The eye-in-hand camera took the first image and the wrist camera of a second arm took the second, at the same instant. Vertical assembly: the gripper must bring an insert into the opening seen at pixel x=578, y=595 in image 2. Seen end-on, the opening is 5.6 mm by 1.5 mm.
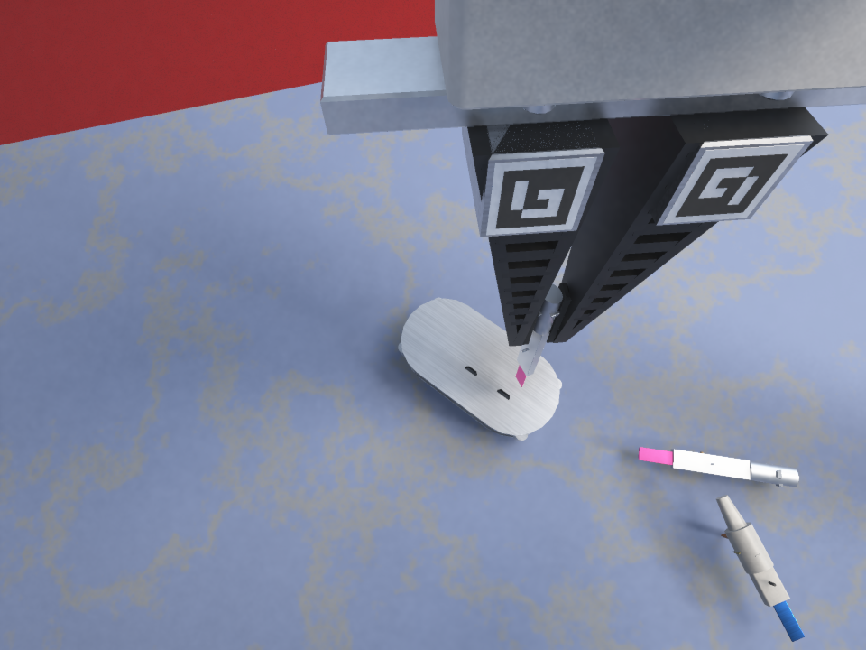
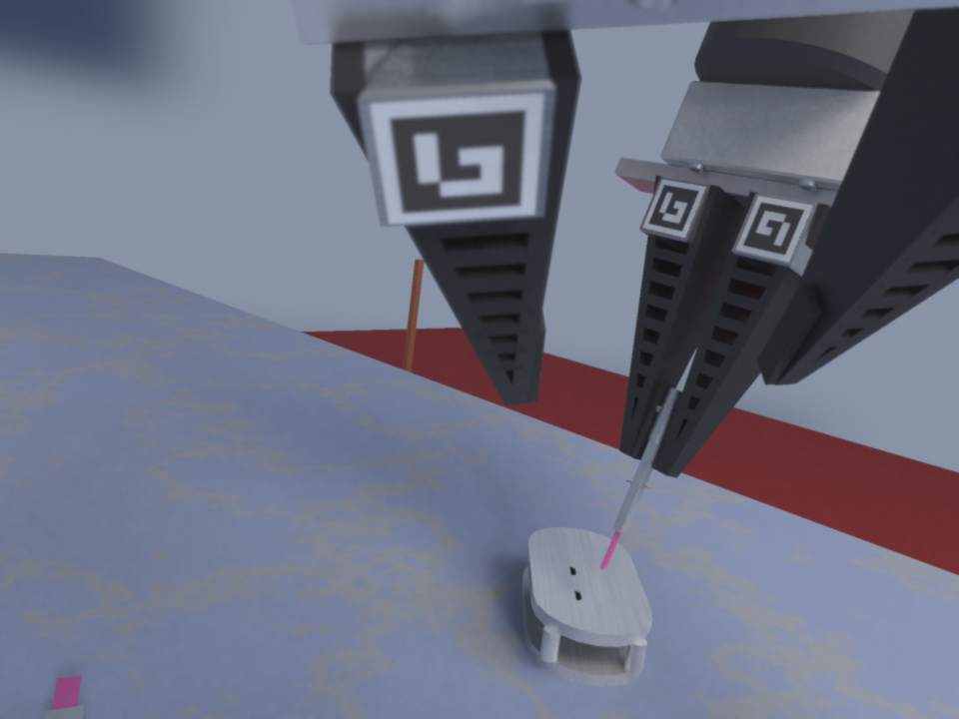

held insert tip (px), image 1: (519, 381)
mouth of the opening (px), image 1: (503, 393)
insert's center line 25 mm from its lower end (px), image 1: (531, 349)
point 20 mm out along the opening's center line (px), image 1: (508, 386)
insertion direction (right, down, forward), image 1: [0.07, 0.29, 0.96]
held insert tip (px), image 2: (603, 568)
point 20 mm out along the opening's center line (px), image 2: (588, 533)
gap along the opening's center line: 10.9 mm
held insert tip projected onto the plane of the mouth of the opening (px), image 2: (597, 601)
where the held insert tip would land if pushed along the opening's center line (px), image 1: (516, 386)
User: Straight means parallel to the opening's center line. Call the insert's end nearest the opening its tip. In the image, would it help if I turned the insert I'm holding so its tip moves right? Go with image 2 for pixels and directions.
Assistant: Yes
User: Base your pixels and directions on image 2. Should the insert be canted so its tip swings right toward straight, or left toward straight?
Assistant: Right
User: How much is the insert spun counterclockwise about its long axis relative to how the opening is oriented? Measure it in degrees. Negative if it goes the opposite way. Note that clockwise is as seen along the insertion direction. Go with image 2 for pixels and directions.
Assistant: -29.1
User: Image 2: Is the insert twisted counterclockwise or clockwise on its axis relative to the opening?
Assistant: clockwise
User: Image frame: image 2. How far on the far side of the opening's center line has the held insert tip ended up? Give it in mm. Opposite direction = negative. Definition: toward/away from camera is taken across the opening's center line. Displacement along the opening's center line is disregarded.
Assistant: -1.1
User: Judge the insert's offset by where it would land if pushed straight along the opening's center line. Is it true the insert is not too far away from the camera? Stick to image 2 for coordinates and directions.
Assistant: Yes
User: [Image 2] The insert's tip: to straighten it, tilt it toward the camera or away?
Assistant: Away, by 9.3°.
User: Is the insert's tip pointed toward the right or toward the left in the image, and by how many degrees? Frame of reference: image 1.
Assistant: Toward the left, 3.3°
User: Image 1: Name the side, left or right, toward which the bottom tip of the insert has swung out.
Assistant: left
